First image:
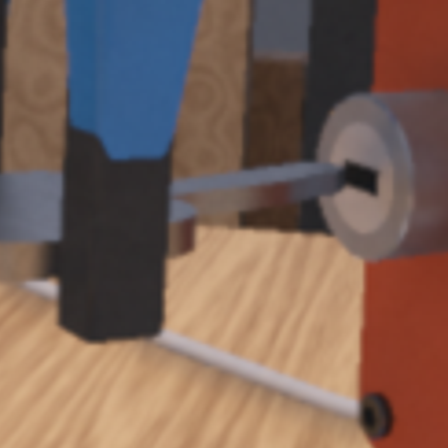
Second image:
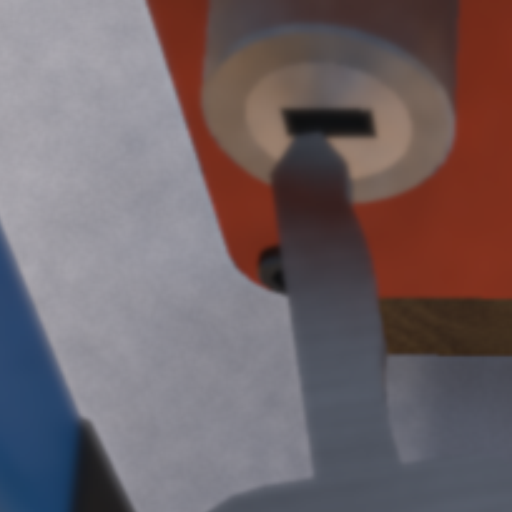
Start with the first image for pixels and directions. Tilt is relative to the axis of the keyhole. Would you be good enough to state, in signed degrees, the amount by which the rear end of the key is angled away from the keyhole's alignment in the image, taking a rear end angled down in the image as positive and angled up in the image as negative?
+2°
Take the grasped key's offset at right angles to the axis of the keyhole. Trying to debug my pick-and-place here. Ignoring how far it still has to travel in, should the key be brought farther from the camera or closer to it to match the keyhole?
Closer
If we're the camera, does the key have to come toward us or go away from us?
toward us
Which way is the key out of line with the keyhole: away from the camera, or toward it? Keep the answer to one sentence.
It is out of line away from the camera.
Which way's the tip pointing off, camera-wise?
Away from the camera.
